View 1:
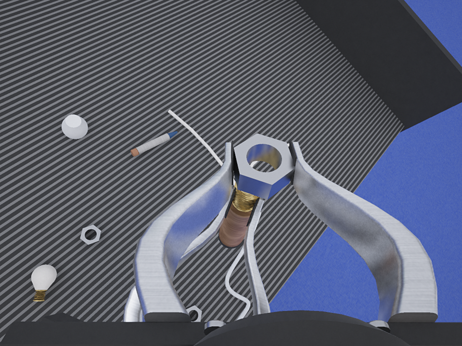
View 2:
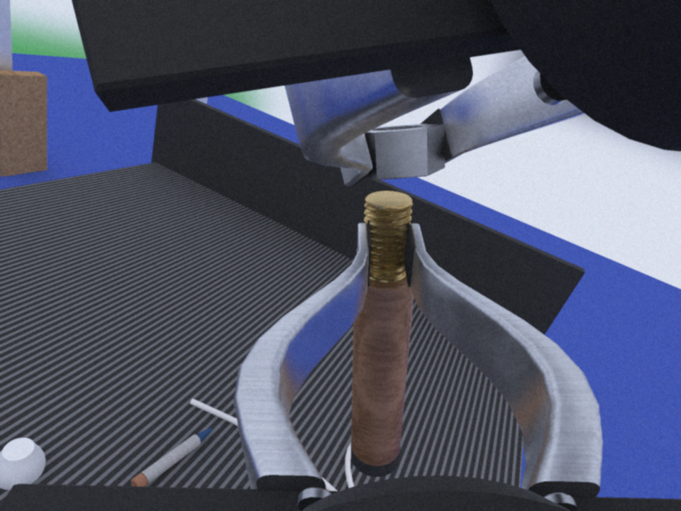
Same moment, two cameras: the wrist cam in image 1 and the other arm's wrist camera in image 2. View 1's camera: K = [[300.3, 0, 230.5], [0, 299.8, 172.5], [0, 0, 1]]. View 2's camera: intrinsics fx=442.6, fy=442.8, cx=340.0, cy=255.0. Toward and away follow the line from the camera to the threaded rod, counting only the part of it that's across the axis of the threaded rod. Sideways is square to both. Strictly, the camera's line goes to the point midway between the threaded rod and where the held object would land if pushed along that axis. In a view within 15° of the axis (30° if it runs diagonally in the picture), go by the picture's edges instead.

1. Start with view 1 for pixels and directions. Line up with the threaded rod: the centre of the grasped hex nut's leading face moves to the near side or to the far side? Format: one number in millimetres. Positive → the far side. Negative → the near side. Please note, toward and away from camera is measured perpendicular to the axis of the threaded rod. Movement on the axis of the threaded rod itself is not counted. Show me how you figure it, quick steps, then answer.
View 1: leading end at [260, 174], threaded rod at [251, 181]
View 2: leading end at [398, 171], threaded rod at [388, 198]
Let g be the gap along the axis, d the offset away from view 1's camera, and s the offset to the right in view 1
s ≈ 2.8 mm
In view 1 it looks 4.9 mm out along the axis: 0.42 g + 0.91 d - 0.02 s = 4.9
In view 2 it looks 8.6 mm out along the axis: 0.94 g + 0.34 d + 0.02 s = 8.6
Solving: g = 8.5 mm, d = 1.5 mm
=> -1.5
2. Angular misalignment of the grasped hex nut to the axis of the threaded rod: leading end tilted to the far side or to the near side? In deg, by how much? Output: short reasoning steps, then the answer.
If it were straight, the grasped hex nut would be seen about 27° from end-on
It's seen about 35° from end-on
Its back end leans 35 - 27 = 8° to the far side, so its leading end points to the near side
=> 8 degrees to the near side
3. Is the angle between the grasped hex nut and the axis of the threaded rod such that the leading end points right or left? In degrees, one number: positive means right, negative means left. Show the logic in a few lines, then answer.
Leading end at [260, 174]
10 mm back along its center line: [263, 162]
If it were straight, that would be at [263, 165]
The difference has a component of 1.8 px left
At about 2.15 px/mm, that's 1.8 / 2.15 = 0.8 mm
Its back end leans asin(0.8 / 10) = 5° that way, so its leading end points right
=> 5
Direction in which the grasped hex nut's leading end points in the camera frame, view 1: [-0.06, 0.56, 0.83]
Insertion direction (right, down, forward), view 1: [-0.09, 0.42, 0.90]
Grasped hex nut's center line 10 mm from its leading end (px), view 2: [397, 139]
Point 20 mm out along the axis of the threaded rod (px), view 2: [392, 136]
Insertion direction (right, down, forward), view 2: [0.00, 0.89, 0.46]
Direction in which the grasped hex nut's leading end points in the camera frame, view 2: [0.08, 0.94, 0.33]
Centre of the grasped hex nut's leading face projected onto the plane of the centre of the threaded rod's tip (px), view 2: [396, 196]
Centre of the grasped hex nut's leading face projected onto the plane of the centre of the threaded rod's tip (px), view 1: [257, 180]
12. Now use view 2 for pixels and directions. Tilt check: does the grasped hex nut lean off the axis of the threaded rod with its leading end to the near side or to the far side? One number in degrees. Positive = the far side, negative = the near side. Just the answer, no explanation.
-7
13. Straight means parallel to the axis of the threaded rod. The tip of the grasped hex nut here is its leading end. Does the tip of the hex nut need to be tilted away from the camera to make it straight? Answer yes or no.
yes
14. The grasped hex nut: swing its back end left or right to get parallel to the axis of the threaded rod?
Right
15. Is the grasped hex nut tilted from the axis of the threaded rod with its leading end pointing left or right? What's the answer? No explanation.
Right
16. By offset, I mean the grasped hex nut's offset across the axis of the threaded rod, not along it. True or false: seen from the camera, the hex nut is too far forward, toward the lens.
False
